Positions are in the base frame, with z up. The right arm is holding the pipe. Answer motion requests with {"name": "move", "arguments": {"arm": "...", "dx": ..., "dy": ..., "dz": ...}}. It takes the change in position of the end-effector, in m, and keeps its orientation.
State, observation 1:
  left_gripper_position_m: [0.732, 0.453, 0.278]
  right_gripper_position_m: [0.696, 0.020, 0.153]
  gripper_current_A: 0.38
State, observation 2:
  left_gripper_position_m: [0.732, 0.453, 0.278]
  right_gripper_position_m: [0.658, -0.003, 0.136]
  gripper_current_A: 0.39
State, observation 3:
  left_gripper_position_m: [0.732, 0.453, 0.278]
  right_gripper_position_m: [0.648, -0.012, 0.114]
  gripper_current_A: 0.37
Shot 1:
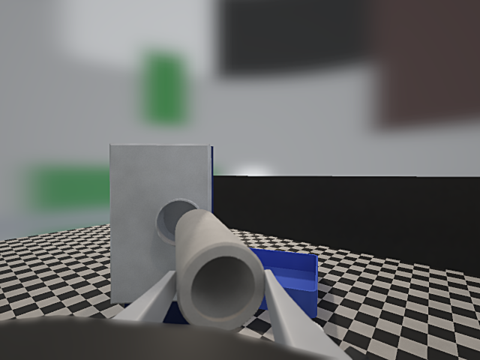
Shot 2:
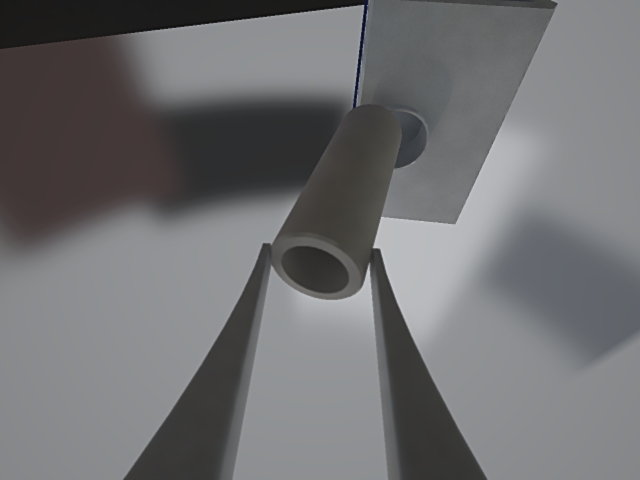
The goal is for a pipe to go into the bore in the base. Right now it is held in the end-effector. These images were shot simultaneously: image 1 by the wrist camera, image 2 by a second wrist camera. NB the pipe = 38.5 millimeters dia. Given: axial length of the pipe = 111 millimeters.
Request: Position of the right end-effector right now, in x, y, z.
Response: [0.648, -0.012, 0.114]

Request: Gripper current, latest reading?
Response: 0.37 A

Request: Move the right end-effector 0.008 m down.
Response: {"name": "move", "arguments": {"arm": "right", "dx": 0.000, "dy": 0.000, "dz": -0.008}}
